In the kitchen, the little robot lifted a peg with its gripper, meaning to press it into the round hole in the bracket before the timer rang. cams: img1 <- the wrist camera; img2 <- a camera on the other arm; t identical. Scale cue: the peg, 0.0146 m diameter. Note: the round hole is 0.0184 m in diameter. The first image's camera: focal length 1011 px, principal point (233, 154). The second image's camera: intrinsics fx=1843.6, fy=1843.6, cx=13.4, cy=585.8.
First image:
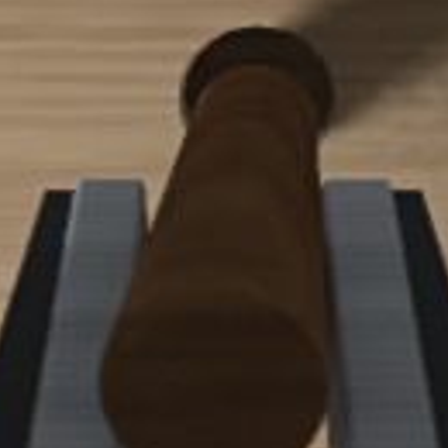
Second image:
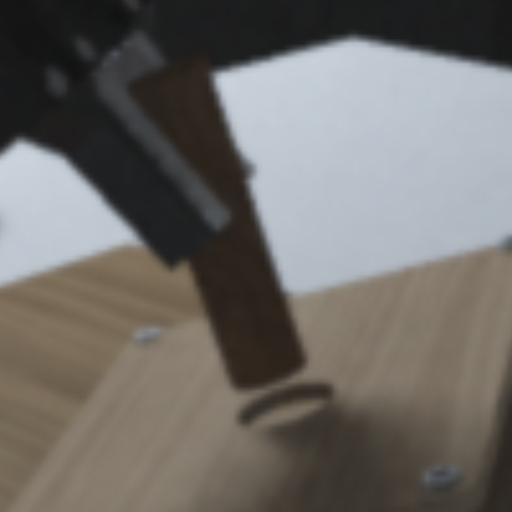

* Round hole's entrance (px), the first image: (257, 101)
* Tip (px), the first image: (255, 125)
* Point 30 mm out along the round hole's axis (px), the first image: (241, 185)
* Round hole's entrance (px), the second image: (285, 403)
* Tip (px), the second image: (268, 373)
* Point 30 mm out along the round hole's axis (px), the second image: (235, 252)
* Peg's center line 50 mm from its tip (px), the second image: (180, 113)
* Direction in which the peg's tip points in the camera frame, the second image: [0.36, 0.86, 0.37]
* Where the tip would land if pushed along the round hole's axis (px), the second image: (279, 404)
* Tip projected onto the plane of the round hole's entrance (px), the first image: (257, 110)
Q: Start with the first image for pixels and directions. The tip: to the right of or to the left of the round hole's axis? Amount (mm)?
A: Right, 0.3 mm
